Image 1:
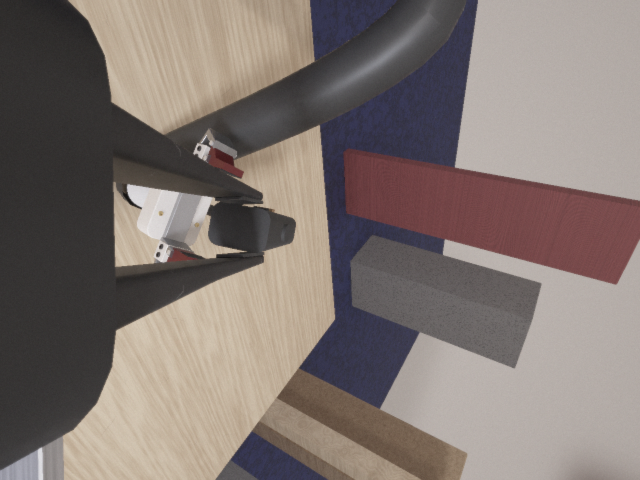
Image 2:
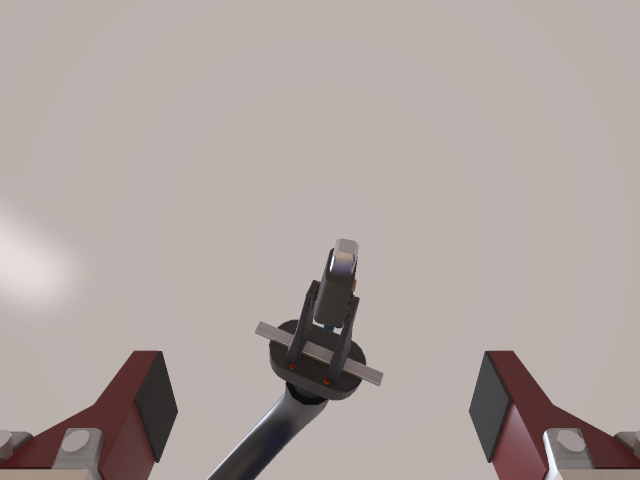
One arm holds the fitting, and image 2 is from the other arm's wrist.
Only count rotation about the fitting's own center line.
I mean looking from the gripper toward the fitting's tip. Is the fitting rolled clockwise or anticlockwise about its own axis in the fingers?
clockwise
